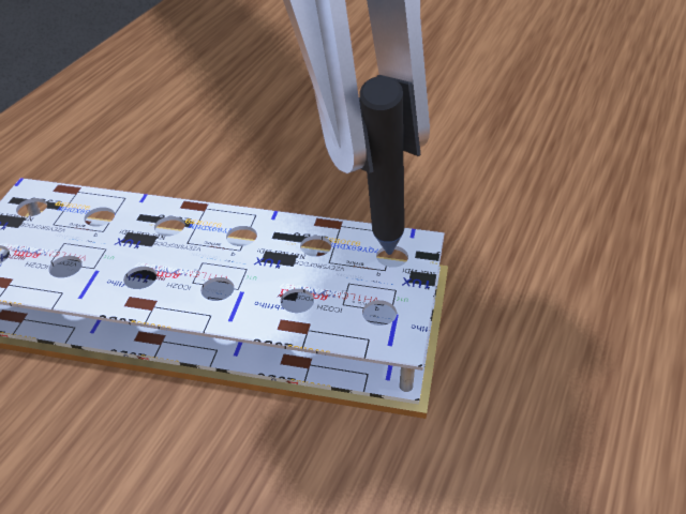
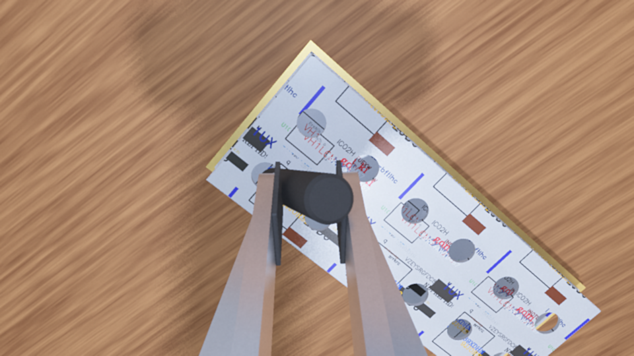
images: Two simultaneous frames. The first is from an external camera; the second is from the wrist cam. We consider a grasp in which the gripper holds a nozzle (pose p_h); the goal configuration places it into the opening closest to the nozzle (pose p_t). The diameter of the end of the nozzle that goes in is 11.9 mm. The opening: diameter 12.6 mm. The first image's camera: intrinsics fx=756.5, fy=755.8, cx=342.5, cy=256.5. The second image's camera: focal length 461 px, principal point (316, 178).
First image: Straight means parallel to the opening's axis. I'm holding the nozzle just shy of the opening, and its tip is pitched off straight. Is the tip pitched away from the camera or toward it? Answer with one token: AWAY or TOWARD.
AWAY
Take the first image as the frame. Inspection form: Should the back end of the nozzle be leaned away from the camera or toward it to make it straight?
The back end should be leaned 21° away from the camera.
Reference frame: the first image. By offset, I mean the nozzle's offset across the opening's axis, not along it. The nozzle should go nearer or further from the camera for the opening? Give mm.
Nearer, 1.6 mm.
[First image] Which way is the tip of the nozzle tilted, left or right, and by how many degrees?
Right, 3 degrees
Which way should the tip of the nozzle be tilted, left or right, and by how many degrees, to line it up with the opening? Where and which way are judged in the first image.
Left, 3 degrees
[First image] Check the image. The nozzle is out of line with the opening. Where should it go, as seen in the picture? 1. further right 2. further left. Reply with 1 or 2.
1
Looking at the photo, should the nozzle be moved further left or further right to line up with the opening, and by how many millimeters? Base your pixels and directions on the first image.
Further right, 1.2 mm
